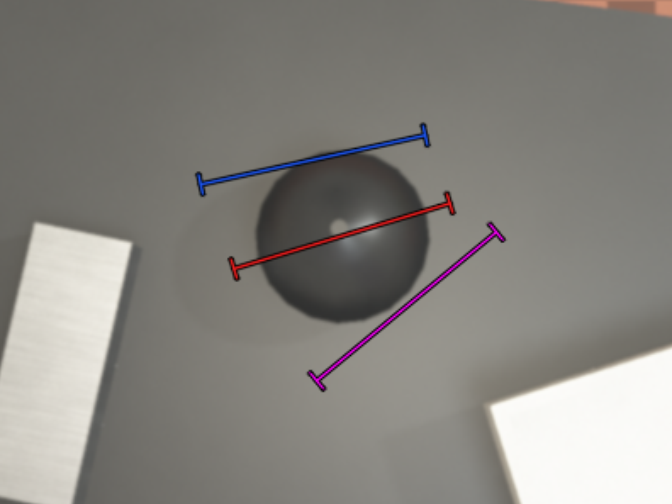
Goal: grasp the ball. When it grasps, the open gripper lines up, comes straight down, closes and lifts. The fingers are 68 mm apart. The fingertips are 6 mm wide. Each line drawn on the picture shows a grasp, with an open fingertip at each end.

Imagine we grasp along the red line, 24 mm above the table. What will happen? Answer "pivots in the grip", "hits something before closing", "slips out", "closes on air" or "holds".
holds
